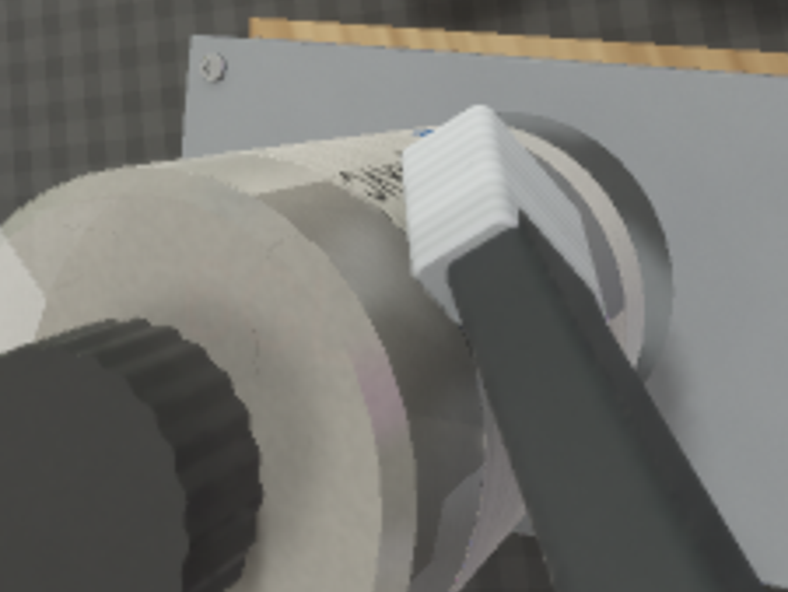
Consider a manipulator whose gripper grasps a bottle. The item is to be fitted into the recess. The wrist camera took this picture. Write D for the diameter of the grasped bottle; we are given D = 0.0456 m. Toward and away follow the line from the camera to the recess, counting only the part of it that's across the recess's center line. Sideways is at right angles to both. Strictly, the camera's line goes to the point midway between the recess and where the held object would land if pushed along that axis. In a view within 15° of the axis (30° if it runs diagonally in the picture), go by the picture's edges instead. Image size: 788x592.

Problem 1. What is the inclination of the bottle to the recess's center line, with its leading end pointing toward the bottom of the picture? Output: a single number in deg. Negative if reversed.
0.0

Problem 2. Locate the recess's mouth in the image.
(516, 272)

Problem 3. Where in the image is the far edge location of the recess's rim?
(388, 338)

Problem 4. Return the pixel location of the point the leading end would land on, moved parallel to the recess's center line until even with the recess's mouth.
(534, 262)

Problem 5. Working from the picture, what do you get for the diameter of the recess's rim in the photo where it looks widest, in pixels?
332

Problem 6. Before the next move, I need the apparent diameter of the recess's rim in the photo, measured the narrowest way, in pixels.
294

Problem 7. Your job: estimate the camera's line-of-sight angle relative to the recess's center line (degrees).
16.8

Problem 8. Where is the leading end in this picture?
(484, 289)

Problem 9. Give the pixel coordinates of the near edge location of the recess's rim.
(650, 202)

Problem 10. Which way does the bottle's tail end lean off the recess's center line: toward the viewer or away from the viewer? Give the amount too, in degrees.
0.0°

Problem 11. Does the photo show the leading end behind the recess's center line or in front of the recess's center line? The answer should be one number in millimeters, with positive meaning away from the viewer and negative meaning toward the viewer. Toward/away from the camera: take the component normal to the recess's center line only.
-3
